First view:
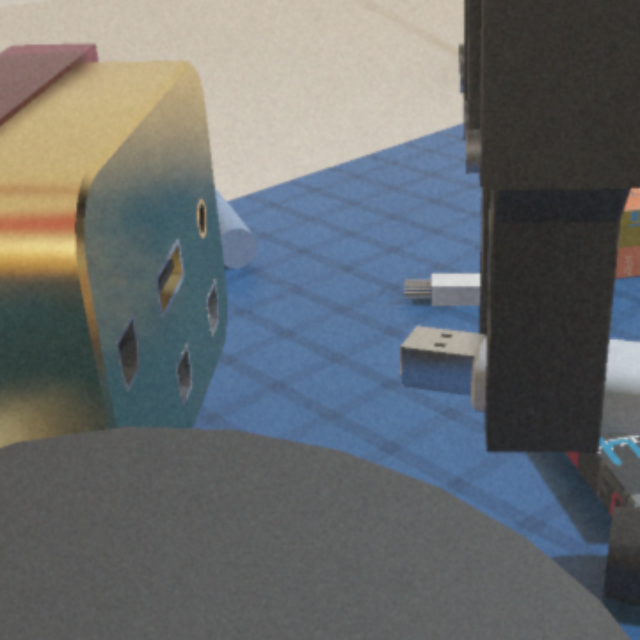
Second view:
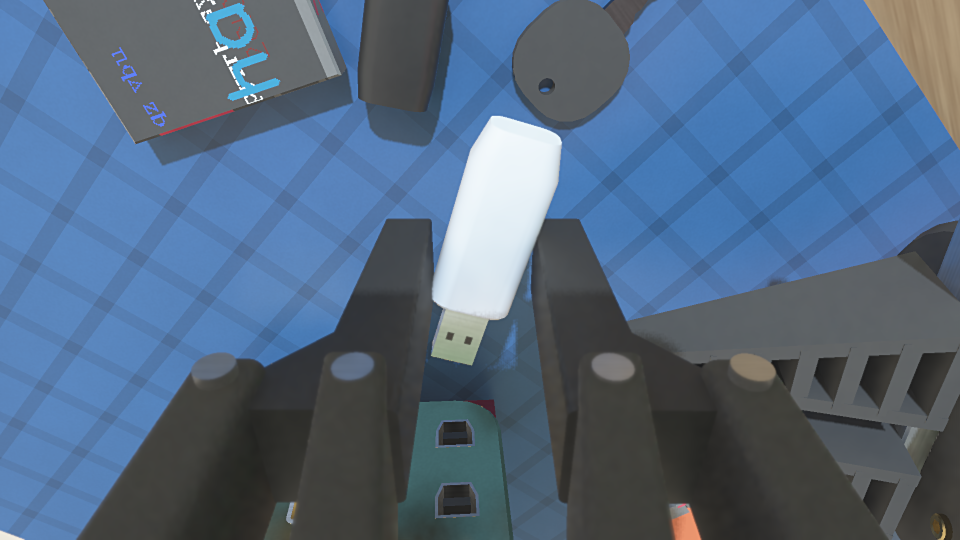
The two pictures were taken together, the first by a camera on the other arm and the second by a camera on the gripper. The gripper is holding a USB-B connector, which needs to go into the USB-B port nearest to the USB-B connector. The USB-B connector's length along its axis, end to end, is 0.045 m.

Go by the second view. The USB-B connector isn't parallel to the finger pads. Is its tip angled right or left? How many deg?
Left, 16 degrees

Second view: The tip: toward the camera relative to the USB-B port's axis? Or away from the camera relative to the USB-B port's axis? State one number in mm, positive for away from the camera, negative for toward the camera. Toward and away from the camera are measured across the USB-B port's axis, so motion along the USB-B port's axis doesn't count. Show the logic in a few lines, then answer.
The second view: tip at [452, 349], USB-B port at [456, 499]
The first view: tip at [407, 357], USB-B port at [129, 354]
Let g be the gap along the axis, d the offset away from the second view's camera, and s the offset to the right in the second view
s ≈ 0.0 mm
In the second view it looks 27.1 mm out along the axis: 0.61 g + 0.79 d = 27.1
In the first view it looks 41.8 mm out along the axis: 0.96 g + 0.14 d - 0.25 s = 41.8
Solving: g = 43.4 mm, d = 0.8 mm
So: 0.8

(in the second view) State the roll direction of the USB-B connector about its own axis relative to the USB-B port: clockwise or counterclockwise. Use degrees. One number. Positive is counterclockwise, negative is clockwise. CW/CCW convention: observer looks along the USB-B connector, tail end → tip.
-4

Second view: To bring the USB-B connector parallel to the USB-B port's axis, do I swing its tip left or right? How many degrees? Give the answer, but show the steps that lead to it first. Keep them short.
Tip at [452, 349]
30 mm back along its center line: [497, 214]
If it were straight, that would be at [447, 208]
The difference has a component of 50.0 px right
At about 5.92 px/mm, that's 50.0 / 5.92 = 8.4 mm
Its tail end leans asin(8.4 / 30) = 16° that way, so its tip points left
So: Right, 16 degrees

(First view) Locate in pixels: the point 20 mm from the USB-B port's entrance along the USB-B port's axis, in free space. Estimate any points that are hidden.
[255, 354]

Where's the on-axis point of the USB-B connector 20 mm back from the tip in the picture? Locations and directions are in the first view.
[535, 374]

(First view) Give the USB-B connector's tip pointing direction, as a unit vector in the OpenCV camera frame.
[-0.94, -0.14, 0.31]

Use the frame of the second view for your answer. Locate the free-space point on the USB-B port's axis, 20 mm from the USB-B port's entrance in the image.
[454, 438]

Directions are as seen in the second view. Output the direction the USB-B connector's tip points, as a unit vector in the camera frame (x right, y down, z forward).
[-0.28, 0.83, 0.48]

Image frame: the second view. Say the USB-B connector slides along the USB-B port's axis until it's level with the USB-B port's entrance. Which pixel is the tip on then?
[456, 496]

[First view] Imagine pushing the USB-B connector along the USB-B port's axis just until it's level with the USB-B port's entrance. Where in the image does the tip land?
[129, 358]
